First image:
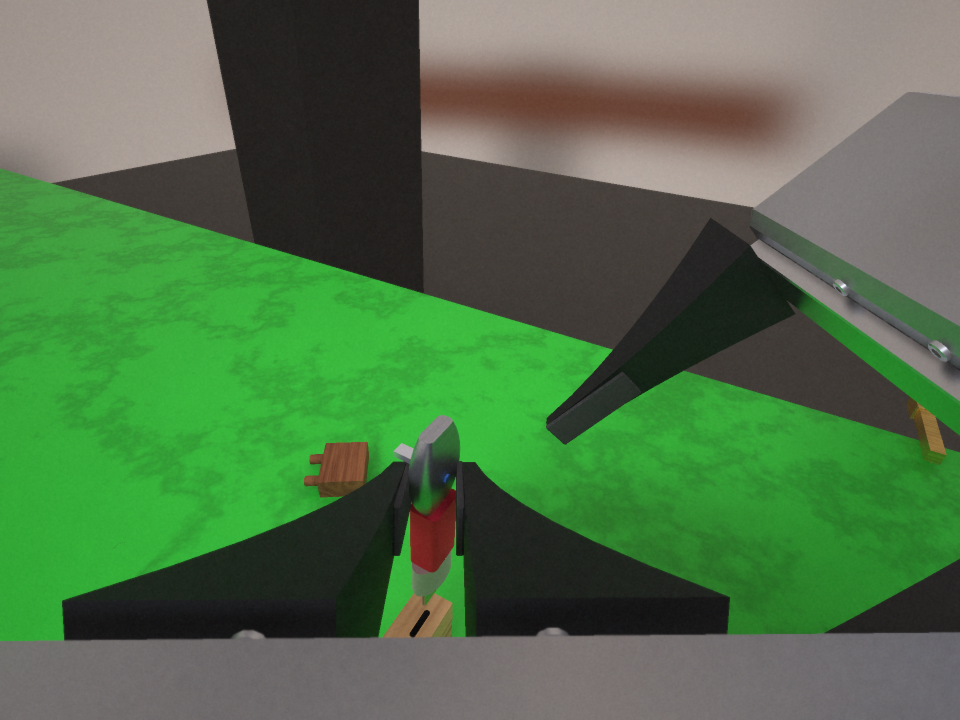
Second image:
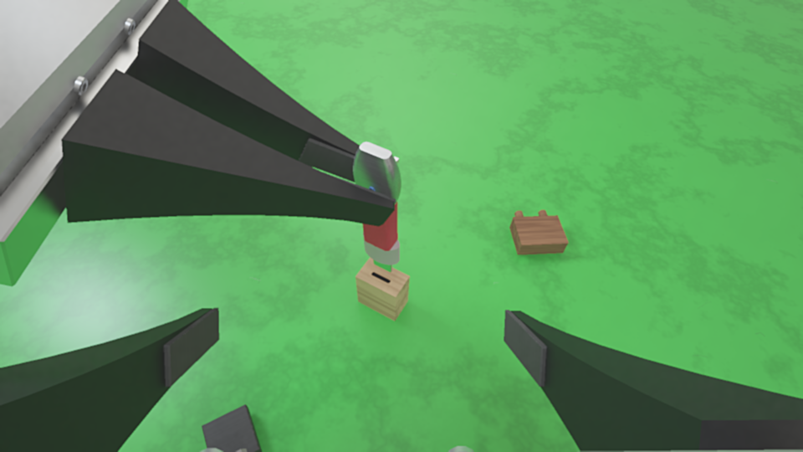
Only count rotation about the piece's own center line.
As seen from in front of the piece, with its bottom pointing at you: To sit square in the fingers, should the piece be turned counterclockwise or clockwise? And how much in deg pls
30° clockwise

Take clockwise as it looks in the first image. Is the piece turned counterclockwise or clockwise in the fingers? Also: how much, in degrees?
30° clockwise
